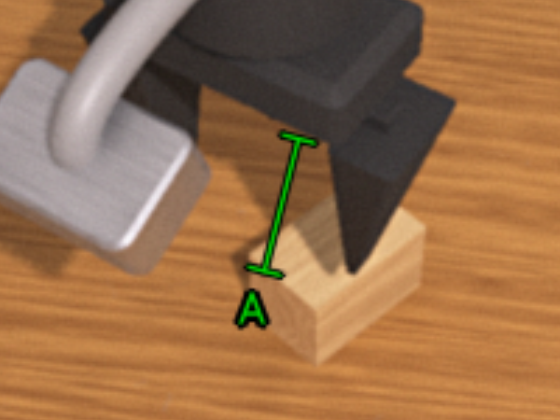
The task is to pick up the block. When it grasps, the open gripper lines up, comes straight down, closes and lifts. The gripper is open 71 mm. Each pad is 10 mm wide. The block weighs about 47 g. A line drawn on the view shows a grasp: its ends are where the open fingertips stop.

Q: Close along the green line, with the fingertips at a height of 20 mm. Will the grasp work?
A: No
